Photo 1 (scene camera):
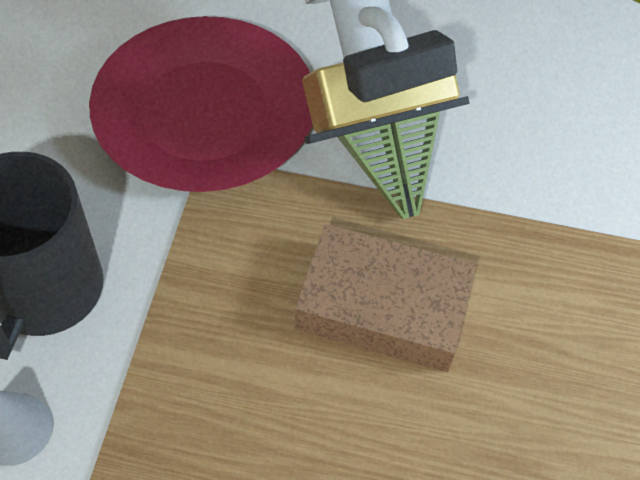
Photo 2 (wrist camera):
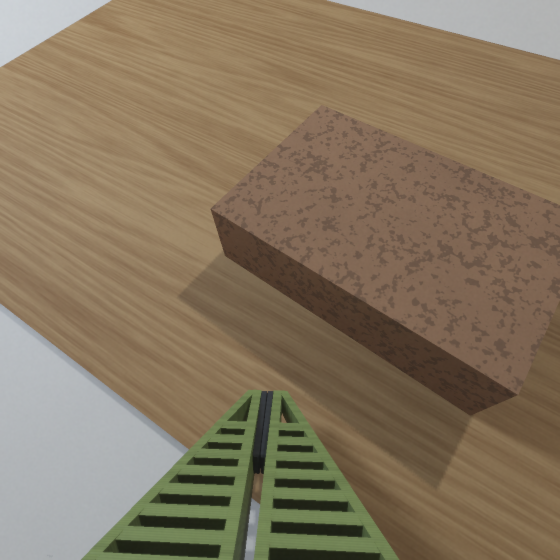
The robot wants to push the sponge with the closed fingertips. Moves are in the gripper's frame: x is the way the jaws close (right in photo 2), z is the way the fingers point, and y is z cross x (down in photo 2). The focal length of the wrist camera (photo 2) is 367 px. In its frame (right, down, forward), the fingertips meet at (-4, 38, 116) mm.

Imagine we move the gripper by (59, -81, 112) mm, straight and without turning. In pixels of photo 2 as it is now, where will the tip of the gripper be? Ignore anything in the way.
(401, 115)

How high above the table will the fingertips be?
10 mm

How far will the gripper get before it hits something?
About 33 mm

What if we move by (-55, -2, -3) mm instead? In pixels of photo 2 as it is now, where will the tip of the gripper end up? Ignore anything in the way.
(91, 395)

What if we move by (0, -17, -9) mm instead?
(263, 375)

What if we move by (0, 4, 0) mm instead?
(268, 408)

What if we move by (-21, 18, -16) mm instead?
(196, 481)
